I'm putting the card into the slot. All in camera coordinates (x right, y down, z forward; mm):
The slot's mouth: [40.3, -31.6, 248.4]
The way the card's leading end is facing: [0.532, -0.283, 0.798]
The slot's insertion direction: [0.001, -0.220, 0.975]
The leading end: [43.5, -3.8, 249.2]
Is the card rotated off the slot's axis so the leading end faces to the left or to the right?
Right
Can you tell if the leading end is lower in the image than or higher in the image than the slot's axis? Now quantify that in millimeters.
27.3 mm lower
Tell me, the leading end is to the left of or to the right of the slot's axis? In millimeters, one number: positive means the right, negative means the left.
3.3
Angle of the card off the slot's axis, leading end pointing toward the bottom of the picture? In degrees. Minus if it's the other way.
-5.7
